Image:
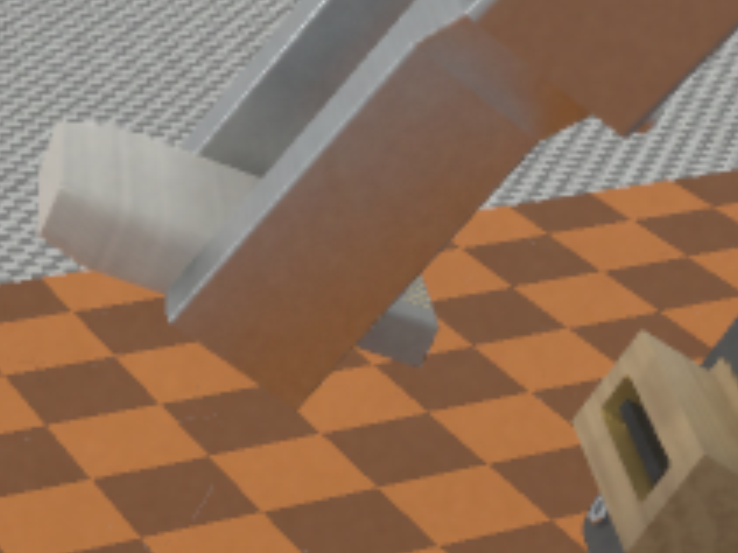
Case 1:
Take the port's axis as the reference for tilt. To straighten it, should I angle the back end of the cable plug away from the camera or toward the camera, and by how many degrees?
Toward the camera, 3 degrees
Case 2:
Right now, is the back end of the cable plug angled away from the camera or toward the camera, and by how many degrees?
Away from the camera, 3 degrees
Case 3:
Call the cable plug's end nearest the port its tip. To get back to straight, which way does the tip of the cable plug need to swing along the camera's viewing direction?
Away from the camera
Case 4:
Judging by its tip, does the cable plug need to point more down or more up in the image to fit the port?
down
